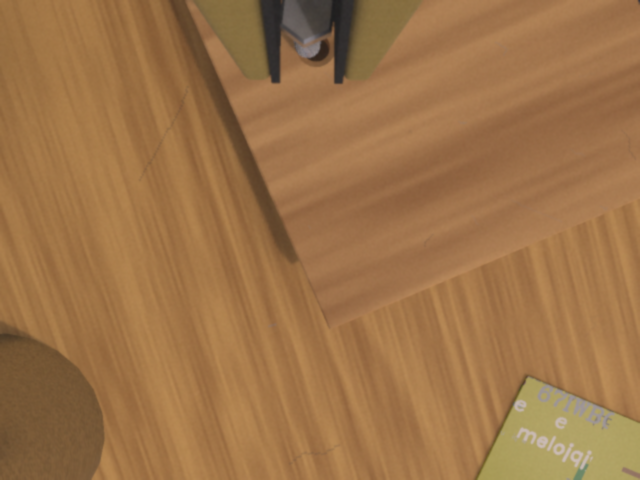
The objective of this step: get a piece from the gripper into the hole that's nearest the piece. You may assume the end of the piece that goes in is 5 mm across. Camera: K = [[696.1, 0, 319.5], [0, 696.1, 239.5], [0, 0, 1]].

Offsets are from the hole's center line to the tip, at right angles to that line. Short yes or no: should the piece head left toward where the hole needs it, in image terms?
No
